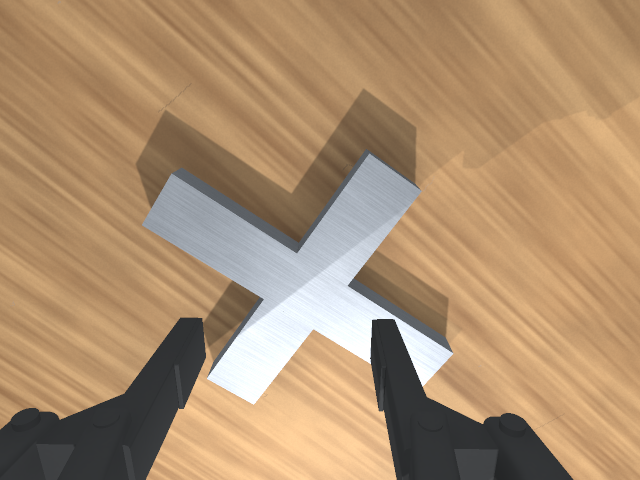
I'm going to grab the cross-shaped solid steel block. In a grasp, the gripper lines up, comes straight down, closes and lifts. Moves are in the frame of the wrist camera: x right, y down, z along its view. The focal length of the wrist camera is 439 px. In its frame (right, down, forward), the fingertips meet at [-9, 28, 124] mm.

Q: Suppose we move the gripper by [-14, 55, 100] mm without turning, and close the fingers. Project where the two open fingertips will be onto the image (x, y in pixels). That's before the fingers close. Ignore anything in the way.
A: [229, 401] and [321, 402]

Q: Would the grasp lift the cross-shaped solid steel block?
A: No.

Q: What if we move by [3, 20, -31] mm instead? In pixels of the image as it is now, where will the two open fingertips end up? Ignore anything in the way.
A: [181, 467] and [405, 469]

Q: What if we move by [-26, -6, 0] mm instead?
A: [113, 315] and [279, 317]

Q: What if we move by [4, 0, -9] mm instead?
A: [211, 344] and [390, 346]
